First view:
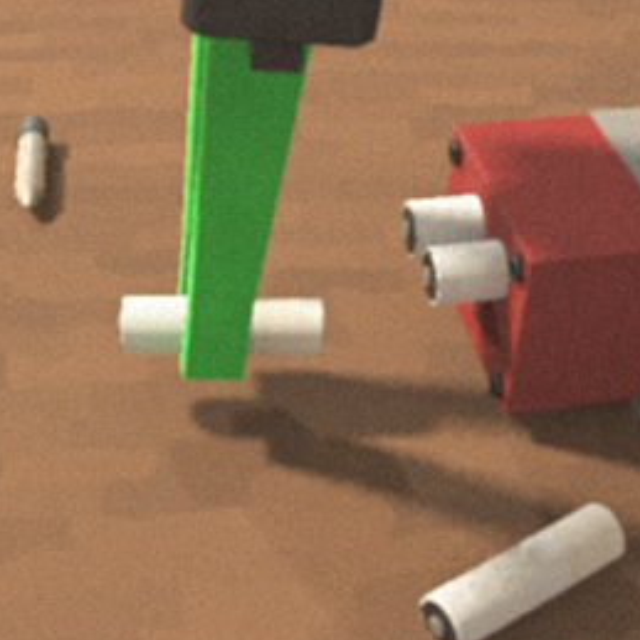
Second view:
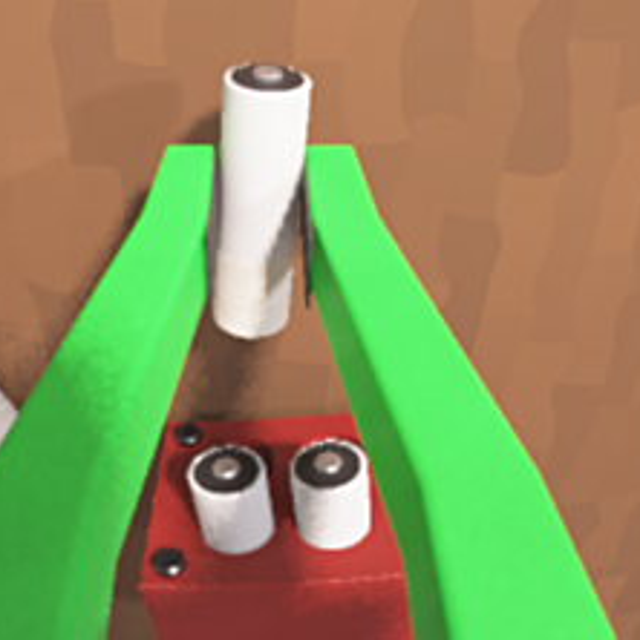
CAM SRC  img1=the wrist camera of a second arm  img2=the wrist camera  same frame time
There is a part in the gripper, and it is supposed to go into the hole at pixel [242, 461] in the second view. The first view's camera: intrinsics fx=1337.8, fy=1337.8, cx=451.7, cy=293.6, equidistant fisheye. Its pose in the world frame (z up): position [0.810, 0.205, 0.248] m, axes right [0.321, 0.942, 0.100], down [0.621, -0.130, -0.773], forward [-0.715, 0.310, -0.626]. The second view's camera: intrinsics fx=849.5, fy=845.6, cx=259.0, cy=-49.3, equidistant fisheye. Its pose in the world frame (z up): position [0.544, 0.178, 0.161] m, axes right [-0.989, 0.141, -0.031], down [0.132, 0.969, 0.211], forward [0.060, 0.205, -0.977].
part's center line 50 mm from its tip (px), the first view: [123, 326]
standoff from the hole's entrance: 42.6 mm
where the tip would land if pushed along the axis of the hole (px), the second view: [272, 463]

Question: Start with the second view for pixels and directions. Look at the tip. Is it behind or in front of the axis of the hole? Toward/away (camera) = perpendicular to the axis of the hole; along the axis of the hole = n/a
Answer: in front

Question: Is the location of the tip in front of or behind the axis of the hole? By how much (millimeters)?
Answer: in front, 1.9 mm
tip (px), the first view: [321, 327]

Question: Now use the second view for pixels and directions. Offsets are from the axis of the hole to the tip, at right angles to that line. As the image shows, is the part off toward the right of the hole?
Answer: Yes

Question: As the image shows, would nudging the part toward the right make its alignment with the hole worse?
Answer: Yes
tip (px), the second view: [250, 315]
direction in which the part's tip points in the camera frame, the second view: [-0.06, 0.97, 0.22]
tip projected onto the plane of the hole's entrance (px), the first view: [481, 308]
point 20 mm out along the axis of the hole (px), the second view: [230, 398]

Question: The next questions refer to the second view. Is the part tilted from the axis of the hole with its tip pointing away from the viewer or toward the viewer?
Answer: away

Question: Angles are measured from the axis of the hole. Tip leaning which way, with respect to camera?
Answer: Away from the camera.
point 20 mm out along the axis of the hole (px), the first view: [414, 337]
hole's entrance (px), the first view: [489, 327]

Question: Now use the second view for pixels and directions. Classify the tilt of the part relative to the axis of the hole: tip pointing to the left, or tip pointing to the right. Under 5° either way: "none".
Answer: left

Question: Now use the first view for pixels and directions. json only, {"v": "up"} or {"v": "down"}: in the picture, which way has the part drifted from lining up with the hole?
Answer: {"v": "up"}

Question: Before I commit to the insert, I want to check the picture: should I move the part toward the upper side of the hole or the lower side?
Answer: Move it toward the lower side in the picture.
